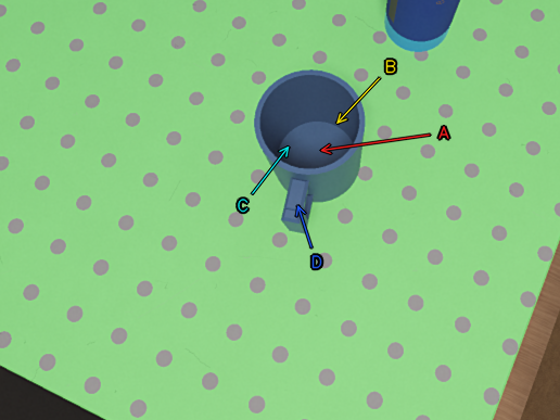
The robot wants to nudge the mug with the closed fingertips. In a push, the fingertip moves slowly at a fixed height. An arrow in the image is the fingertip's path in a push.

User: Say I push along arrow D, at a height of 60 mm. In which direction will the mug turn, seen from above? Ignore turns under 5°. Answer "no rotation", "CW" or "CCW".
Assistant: CW

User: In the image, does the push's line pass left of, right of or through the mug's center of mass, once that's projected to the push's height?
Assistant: Left of it

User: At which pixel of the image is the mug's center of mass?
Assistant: (312, 153)

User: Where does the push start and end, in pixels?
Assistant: From (311, 247) to (298, 206)
